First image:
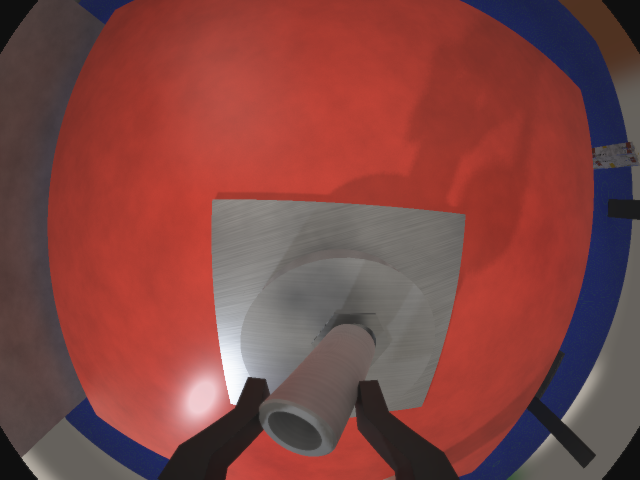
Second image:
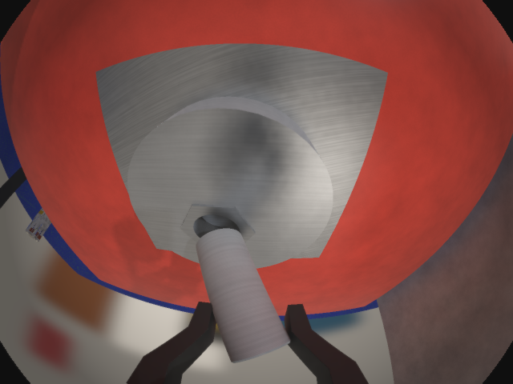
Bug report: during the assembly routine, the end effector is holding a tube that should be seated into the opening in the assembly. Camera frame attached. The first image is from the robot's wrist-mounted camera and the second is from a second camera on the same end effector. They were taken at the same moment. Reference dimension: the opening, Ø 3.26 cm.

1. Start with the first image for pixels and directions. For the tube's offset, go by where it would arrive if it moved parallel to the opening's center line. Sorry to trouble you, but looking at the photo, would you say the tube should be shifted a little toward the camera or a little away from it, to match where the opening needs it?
away
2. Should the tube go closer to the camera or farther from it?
Farther
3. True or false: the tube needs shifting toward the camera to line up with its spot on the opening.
False
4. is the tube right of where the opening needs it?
no
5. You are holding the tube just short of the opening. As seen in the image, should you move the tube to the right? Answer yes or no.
Yes
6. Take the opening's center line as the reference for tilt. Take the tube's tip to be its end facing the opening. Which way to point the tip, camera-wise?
Toward the camera.
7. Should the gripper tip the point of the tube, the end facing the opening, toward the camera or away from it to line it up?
Toward the camera
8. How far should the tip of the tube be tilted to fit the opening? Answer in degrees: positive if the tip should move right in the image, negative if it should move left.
-21°
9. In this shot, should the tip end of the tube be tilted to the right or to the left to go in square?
It should be tilted to the left.
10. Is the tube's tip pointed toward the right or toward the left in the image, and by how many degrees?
Toward the right, 21°
